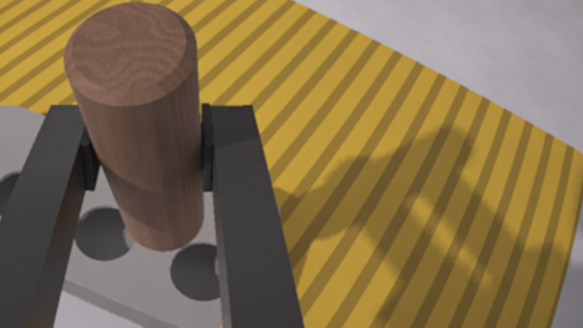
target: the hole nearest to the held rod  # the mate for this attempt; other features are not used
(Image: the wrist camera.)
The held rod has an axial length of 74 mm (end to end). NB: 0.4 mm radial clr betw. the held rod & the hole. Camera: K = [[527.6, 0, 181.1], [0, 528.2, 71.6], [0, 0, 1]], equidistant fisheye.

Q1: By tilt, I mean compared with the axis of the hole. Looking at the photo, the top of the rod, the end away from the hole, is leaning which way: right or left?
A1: left
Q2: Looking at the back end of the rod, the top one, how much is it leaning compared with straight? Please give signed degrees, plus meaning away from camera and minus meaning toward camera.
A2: -8°
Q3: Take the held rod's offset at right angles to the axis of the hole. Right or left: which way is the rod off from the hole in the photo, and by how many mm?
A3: Left, 12.8 mm
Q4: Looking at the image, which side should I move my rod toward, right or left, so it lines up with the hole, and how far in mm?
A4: Right, 12.8 mm
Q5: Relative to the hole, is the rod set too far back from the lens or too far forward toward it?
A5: Too far forward toward the lens, 1.8 mm.
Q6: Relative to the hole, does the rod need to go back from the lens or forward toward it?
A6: Back from the lens, 1.8 mm.
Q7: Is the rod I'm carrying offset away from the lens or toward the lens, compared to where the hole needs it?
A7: It's offset toward the lens.
